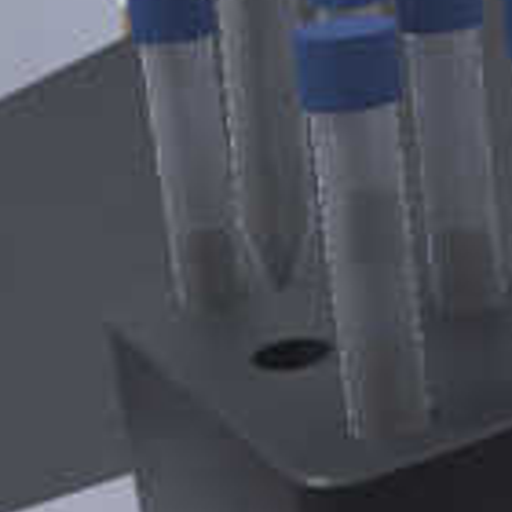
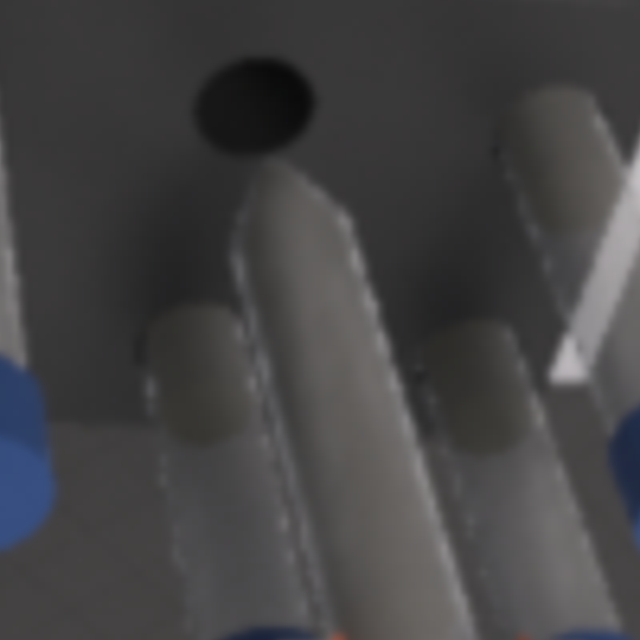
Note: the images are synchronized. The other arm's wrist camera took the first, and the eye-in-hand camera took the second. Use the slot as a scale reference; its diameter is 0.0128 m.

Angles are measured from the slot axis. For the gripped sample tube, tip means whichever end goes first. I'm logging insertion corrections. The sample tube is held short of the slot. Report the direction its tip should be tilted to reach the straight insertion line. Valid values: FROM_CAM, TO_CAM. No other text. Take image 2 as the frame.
FROM_CAM
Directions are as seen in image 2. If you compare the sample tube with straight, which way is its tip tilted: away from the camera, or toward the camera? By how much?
Toward the camera, 4 degrees
